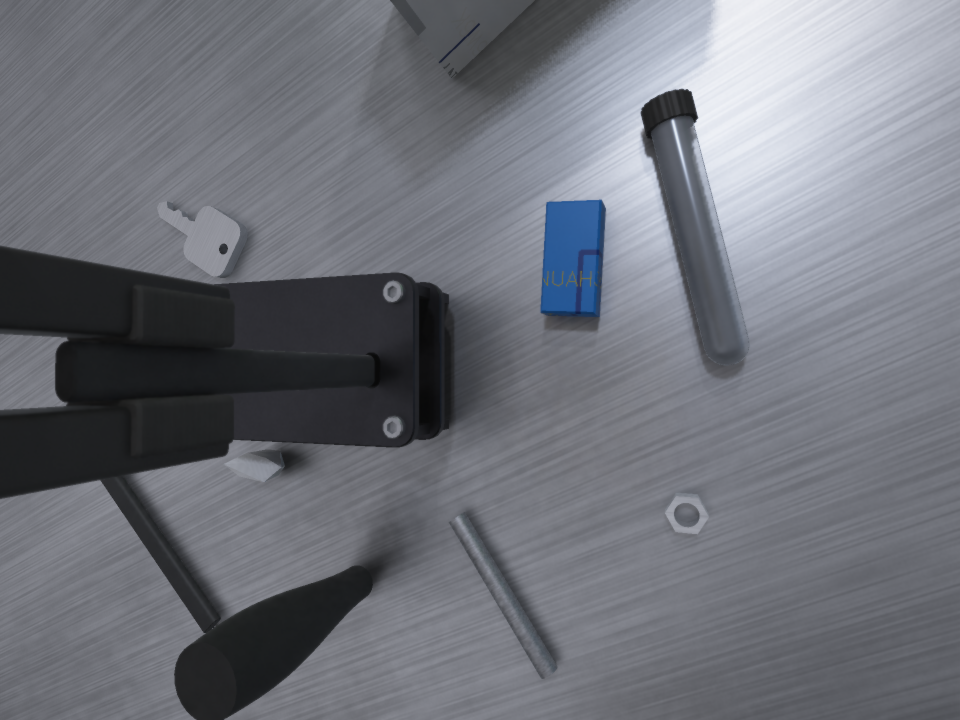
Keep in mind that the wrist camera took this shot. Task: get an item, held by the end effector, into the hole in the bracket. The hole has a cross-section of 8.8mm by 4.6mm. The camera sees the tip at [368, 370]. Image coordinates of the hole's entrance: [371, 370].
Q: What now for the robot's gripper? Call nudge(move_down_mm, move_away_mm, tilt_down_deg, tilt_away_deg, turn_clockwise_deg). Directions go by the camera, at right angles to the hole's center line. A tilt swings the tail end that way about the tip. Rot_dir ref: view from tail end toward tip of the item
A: nudge(-0.1, 0.0, 0, 0, 0)
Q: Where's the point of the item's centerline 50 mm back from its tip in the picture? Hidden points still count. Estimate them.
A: [228, 371]
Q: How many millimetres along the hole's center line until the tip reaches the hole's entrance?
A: 1.6 mm
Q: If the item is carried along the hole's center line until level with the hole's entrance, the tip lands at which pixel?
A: [371, 370]
